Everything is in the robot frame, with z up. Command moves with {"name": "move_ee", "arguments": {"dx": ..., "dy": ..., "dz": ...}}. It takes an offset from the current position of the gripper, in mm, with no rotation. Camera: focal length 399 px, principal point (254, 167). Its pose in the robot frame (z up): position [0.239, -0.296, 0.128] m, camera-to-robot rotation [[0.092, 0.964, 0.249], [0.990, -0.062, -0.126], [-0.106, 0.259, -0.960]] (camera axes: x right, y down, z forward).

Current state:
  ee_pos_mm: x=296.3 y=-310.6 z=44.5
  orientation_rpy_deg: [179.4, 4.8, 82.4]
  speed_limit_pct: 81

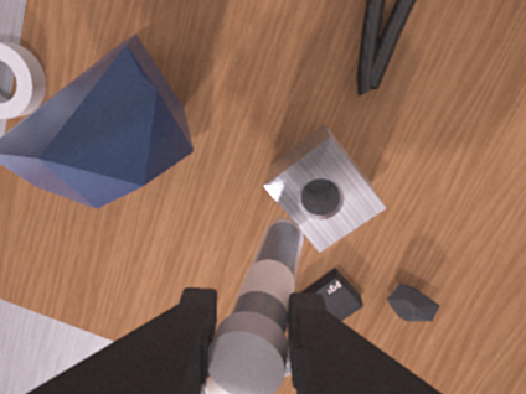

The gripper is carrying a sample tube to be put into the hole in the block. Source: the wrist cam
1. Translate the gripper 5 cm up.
{"name": "move_ee", "arguments": {"dx": 0.0, "dy": 0.0, "dz": 50.0}}
